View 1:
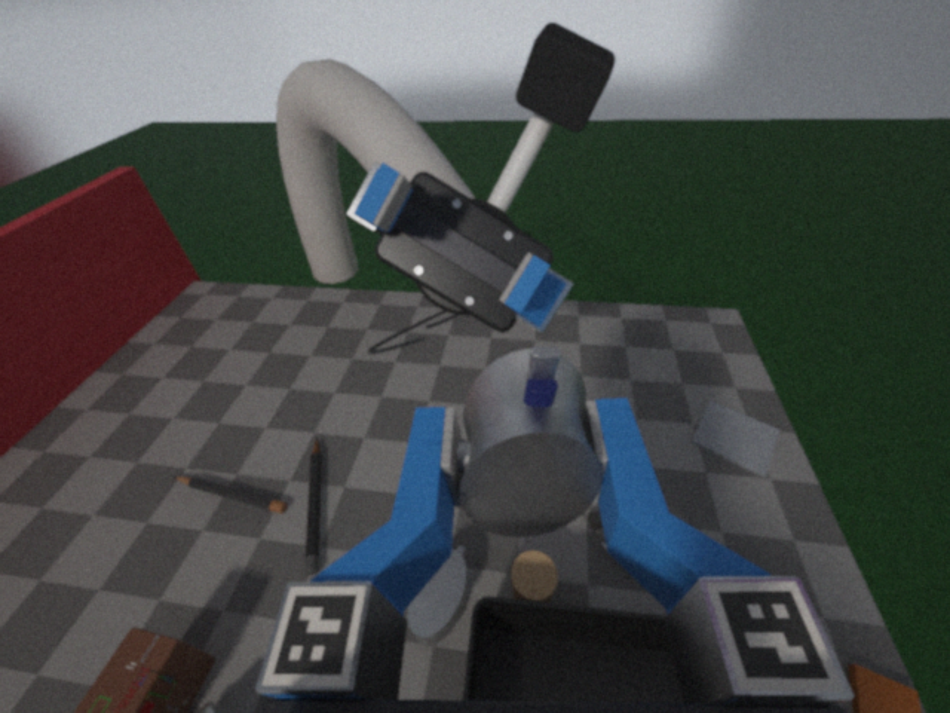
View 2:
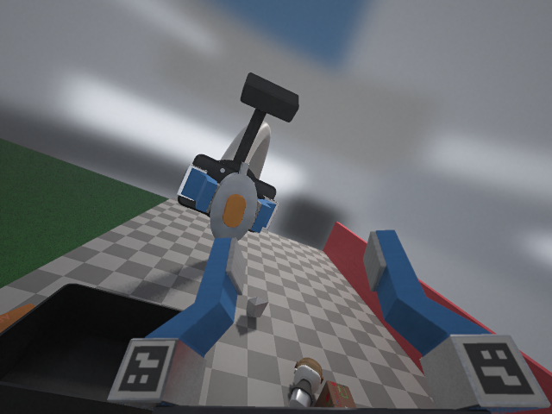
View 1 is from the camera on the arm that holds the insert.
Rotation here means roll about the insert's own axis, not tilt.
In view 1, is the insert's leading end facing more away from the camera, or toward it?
Away
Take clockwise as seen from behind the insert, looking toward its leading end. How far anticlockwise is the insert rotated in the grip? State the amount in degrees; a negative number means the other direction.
-8
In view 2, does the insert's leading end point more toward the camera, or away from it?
Toward
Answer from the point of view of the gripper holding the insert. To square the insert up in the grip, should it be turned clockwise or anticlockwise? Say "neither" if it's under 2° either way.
Anticlockwise
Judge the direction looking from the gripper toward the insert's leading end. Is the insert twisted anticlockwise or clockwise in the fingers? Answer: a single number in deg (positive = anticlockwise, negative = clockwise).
-8
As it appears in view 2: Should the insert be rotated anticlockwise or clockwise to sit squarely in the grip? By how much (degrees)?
8° clockwise
